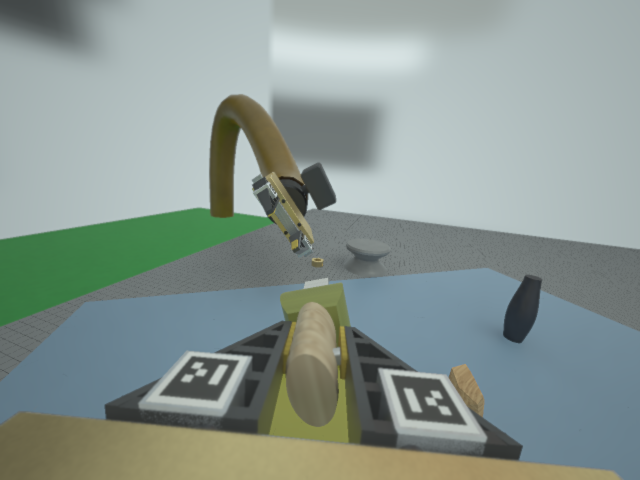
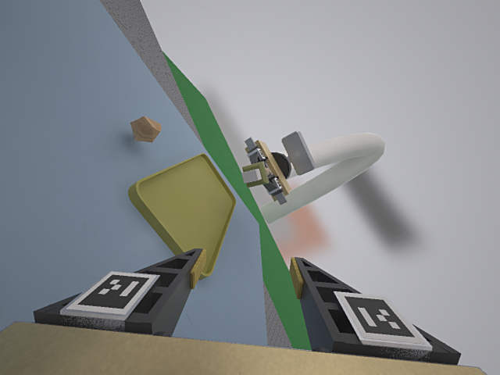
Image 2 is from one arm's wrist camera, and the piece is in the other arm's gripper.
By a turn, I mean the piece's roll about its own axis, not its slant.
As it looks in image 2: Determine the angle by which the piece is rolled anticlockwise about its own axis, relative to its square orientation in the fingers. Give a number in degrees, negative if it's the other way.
-16
